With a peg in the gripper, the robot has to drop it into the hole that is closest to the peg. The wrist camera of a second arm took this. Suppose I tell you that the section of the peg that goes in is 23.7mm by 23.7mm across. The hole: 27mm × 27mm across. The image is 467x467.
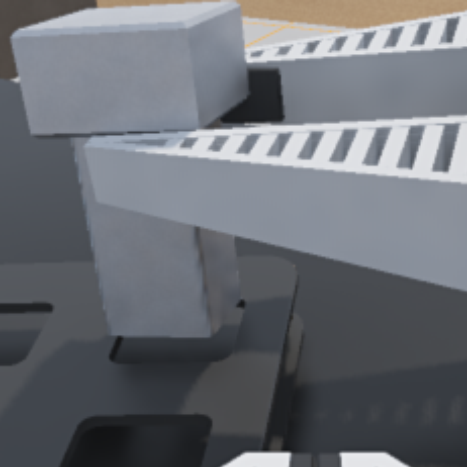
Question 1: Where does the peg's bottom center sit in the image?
[176, 315]
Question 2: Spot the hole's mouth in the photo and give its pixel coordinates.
[179, 329]
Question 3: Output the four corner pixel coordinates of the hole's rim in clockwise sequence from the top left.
[133, 299], [247, 296], [229, 361], [104, 364]
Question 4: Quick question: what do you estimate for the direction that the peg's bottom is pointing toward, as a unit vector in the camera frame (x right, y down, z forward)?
[0.07, 0.85, 0.52]
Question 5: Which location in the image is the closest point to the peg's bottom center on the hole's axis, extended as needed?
[176, 315]
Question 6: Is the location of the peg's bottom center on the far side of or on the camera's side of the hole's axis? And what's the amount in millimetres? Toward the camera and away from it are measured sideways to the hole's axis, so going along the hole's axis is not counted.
0.0 mm
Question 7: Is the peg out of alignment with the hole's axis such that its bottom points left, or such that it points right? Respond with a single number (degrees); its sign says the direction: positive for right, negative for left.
-2
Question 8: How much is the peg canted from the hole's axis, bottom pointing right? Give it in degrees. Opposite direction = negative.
-2
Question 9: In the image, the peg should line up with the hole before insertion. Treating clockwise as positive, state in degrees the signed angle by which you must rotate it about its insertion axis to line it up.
-7°
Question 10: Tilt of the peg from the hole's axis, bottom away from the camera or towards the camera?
towards
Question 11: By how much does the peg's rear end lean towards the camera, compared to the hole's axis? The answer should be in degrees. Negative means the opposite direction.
-9
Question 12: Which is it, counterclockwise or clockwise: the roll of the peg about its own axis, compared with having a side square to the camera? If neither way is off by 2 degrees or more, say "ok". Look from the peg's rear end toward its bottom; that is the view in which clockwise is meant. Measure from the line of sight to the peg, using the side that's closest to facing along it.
clockwise
